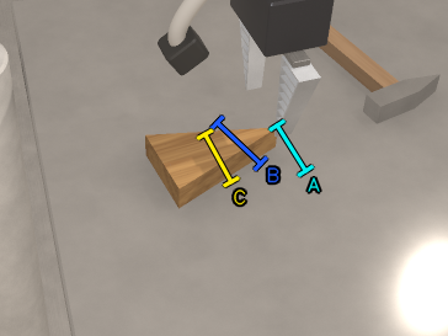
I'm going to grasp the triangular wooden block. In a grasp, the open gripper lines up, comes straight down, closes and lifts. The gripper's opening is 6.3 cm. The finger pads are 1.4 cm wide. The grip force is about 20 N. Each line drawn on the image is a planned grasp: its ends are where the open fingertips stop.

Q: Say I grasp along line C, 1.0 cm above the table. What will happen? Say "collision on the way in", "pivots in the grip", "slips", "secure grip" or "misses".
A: secure grip
